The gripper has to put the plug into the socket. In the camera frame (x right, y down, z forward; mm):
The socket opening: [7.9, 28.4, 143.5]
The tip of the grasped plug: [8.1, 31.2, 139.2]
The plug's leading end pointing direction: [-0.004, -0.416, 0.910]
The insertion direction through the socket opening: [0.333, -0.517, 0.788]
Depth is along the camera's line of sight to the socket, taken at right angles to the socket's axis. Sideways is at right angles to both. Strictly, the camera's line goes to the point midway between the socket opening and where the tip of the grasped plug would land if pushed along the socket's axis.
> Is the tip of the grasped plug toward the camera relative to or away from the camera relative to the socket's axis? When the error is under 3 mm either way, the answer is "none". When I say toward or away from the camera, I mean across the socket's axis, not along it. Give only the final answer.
none
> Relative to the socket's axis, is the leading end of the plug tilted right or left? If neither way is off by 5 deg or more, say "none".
left
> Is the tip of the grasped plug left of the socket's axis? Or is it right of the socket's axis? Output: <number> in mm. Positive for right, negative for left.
1.8
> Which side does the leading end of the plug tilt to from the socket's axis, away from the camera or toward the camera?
away
